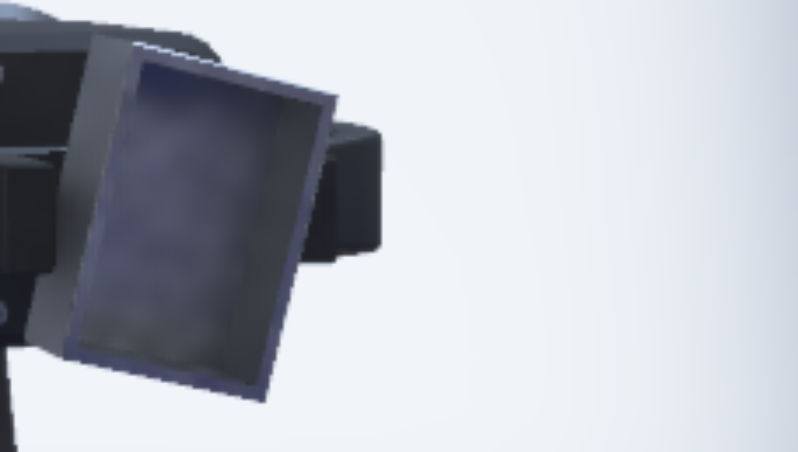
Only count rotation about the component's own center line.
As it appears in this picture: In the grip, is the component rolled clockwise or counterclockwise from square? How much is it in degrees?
clockwise, 14°
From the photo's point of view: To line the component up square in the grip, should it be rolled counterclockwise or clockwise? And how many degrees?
counterclockwise, 14°
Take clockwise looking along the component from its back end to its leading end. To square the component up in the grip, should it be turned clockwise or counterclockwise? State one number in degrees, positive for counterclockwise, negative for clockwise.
-14
